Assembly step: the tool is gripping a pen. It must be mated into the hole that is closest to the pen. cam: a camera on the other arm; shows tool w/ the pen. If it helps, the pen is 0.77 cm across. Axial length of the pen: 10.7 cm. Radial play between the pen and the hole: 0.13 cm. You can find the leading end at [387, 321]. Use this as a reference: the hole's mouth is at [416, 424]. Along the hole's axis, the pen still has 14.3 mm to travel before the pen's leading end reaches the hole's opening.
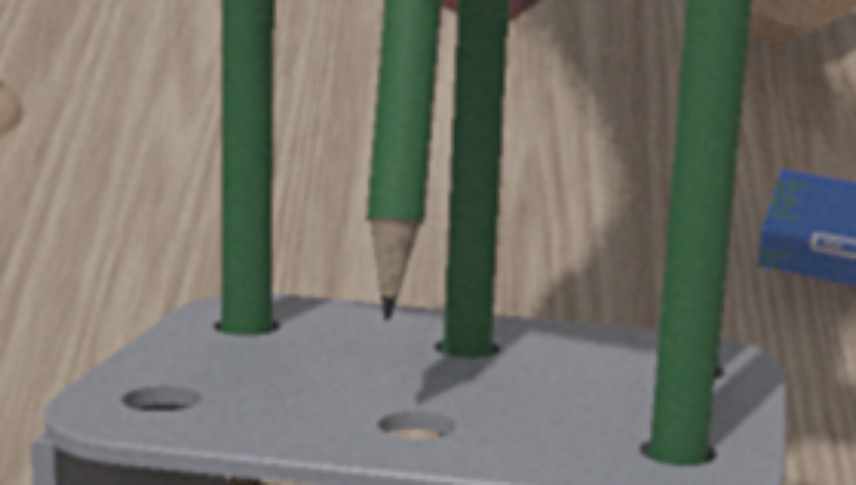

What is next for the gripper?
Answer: Swing the pen's rear end 3° left and 19° closer to the camera, pivoting on its leading end. Move the pen 4.3 mm right. Then slide it straight in.
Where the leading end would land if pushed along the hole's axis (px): [384, 424]
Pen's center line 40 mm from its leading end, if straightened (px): [397, 9]
